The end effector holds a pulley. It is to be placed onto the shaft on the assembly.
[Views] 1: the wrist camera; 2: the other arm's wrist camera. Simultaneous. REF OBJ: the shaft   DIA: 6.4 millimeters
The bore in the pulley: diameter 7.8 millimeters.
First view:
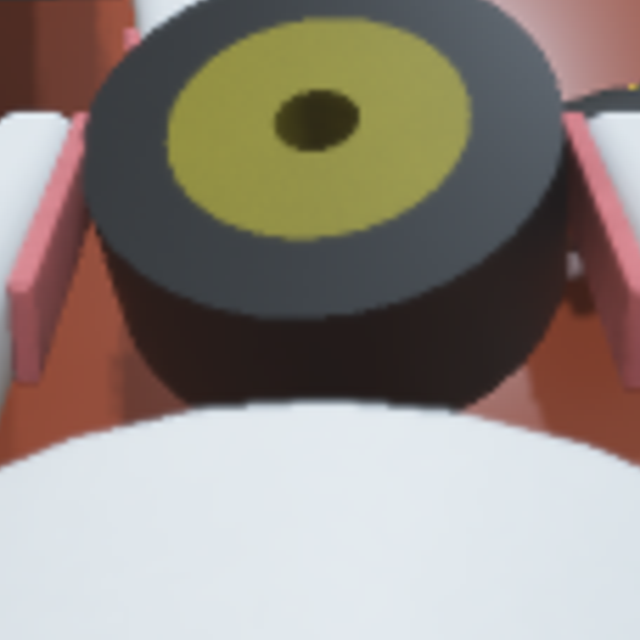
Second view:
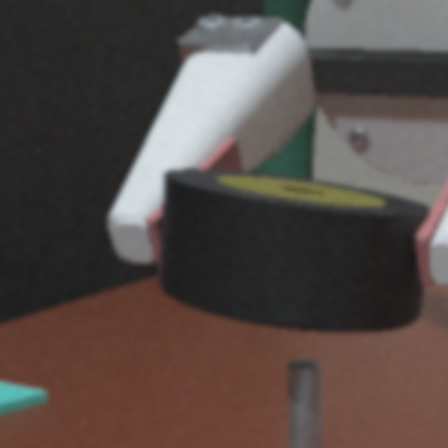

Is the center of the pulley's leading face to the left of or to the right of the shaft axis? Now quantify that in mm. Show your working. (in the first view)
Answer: Bottom at (340, 253), shaft at (372, 437)
Gap along the axis ≈ 13.0 mm
Pushed straight on, it lands at (340, 337)
Its miss has a component of 33.1 px left
Scale that way ≈ 10.11 px/mm
Offset = 33.1 / 10.11 = 3.3 mm
Answer: left, 3.3 mm
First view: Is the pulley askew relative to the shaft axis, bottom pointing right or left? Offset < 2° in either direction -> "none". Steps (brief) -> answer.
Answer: Bottom at (340, 253)
10 mm back along its center line: (327, 183)
If it were straight, that would be at (340, 181)
The difference has a component of 12.5 px left
At about 10.76 px/mm, that's 12.5 / 10.76 = 1.2 mm
Its rear end leans asin(1.2 / 10) = 7° that way, so its bottom points right
Answer: right
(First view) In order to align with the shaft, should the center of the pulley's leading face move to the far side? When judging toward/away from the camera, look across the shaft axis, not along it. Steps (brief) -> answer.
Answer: The first view: bottom at (340, 253), shaft at (372, 437)
The second view: bottom at (292, 301), shaft at (304, 360)
Let g be the gap along the axis, d the offset away from the first view's camera, and s the offset to the right in the first view
s ≈ -3.3 mm
In the first view it looks 16.9 mm out along the axis: 0.57 g + 0.82 d + 0.02 s = 16.9
In the second view it looks 9.9 mm out along the axis: 0.97 g - 0.21 d + 0.09 s = 9.9
Solving: g = 13.0 mm, d = 11.6 mm
Answer: no
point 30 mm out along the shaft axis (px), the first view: (376, 226)
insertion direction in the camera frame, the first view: [0.04, 0.79, 0.61]
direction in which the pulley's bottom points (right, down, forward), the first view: [0.16, 0.77, 0.61]
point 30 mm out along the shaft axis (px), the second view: (300, 192)
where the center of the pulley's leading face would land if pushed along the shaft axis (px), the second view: (294, 376)
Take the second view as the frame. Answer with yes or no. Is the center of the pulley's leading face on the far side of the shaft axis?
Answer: no
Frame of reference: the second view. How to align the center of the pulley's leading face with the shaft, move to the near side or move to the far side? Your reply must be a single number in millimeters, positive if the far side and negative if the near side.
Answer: 12.0
